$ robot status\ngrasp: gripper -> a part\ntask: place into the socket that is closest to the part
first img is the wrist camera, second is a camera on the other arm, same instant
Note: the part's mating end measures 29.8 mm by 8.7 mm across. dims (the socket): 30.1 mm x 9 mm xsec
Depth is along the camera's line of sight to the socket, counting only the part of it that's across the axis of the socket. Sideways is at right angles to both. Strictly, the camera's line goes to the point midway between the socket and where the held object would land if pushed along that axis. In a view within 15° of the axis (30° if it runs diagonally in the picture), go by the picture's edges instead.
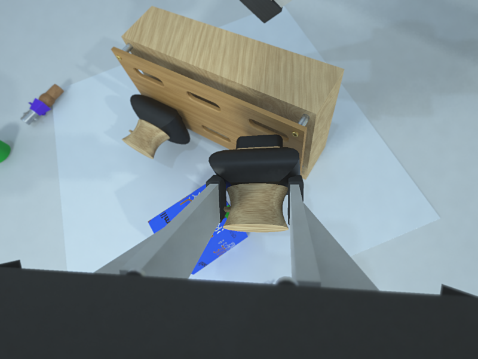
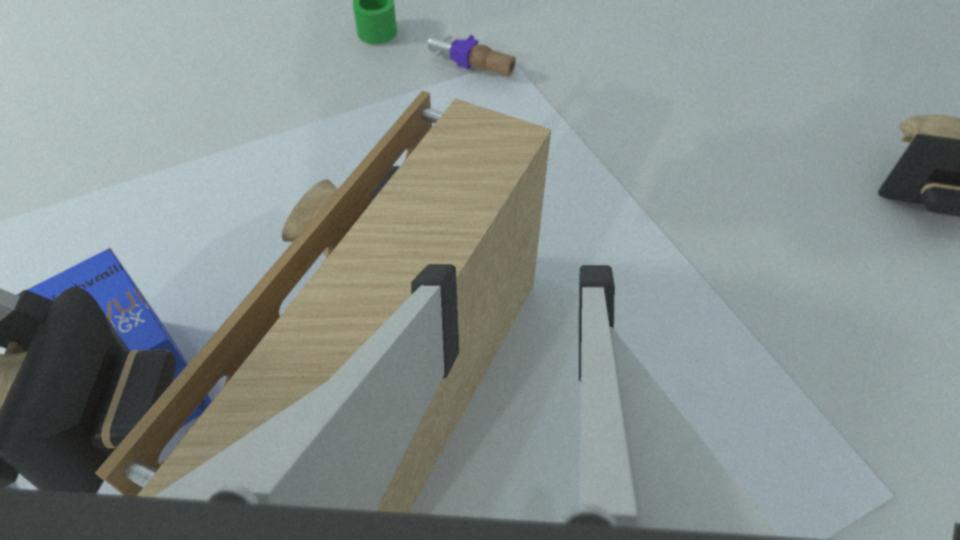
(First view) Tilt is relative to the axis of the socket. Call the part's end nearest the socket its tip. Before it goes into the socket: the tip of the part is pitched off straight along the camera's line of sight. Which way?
Away from the lens

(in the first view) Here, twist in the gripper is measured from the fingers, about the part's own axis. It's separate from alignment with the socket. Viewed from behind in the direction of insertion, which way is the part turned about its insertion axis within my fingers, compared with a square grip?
Anticlockwise

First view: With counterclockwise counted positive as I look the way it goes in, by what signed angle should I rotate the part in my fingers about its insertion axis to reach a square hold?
-4°

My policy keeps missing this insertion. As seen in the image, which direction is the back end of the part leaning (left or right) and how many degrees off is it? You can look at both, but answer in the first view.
Right, 26 degrees

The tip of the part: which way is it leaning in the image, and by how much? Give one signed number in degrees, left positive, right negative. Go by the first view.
26°

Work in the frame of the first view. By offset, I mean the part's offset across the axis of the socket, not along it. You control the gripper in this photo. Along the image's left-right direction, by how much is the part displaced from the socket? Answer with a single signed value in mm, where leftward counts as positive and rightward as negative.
+1 mm

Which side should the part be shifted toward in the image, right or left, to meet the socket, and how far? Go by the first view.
Right, 1 mm

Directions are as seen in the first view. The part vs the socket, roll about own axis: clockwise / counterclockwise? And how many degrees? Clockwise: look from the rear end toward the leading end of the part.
Counterclockwise, 4°

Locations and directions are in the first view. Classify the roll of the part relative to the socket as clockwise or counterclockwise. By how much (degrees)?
Counterclockwise, 4°

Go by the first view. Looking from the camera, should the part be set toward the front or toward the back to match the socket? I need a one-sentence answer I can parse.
It should be set toward the back.
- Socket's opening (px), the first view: (267, 130)
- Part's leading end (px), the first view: (259, 138)
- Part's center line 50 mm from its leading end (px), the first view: (255, 213)
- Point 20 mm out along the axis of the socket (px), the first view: (252, 154)
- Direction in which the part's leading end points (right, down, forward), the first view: [0.07, -0.90, 0.42]
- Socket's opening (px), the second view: (188, 415)
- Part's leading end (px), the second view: (160, 396)
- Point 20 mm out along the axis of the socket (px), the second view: (135, 387)
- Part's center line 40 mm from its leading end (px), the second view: (17, 400)
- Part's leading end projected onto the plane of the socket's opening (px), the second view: (186, 409)
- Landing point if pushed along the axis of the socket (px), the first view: (266, 127)
